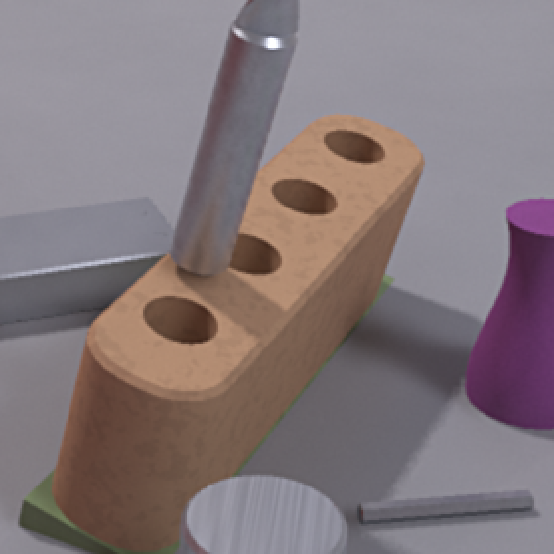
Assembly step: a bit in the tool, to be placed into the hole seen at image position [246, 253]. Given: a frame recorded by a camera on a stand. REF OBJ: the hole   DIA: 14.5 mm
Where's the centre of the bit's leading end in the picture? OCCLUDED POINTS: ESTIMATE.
(197,261)
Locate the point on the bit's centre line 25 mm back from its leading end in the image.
(229,153)
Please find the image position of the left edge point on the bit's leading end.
(173,254)
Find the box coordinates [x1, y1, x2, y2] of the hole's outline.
[211, 233, 282, 274]
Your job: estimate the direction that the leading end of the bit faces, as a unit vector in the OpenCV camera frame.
[-0.16, 0.82, 0.54]
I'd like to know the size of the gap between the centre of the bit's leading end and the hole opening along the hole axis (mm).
1.7
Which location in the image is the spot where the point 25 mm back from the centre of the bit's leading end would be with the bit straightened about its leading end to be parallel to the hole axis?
(227,154)
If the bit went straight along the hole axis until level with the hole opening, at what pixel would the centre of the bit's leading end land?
(195,268)
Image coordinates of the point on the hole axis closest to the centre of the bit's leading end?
(249,246)
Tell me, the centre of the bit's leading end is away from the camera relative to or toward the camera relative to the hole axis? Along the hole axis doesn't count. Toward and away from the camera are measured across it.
Toward
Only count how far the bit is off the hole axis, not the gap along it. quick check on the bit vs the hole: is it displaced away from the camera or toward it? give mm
toward the camera, 10.5 mm
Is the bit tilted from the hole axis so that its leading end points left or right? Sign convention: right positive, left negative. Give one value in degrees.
0
